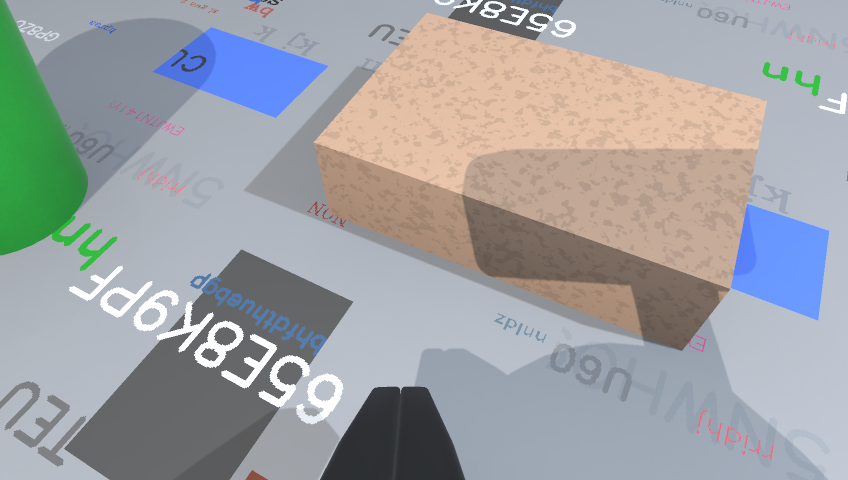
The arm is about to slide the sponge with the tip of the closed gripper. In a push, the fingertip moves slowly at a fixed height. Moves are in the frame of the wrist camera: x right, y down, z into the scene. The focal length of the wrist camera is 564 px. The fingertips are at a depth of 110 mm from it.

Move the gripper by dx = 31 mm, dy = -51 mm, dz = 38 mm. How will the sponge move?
It slides along with almost no turn.
